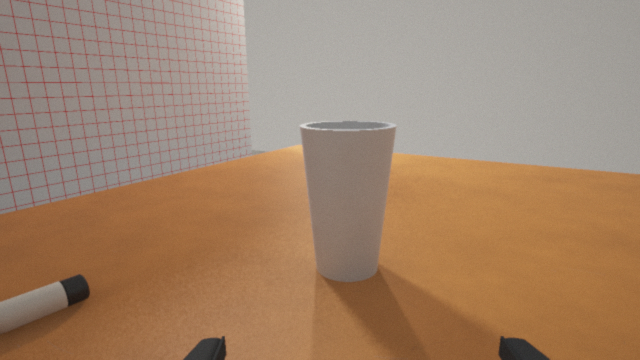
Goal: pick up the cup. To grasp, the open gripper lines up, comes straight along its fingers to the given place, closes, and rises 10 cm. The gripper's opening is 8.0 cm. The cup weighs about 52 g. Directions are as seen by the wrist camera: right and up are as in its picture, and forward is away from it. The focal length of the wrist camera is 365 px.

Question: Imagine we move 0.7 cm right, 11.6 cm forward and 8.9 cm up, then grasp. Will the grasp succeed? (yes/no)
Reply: no

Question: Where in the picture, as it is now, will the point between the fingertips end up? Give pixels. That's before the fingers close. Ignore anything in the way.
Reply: [350, 112]

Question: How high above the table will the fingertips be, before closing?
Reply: 10.7 cm

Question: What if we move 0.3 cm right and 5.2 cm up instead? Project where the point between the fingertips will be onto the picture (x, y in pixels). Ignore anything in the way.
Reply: [373, 169]

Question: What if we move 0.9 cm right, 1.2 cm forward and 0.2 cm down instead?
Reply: [385, 334]

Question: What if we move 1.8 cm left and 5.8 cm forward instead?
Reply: [306, 287]
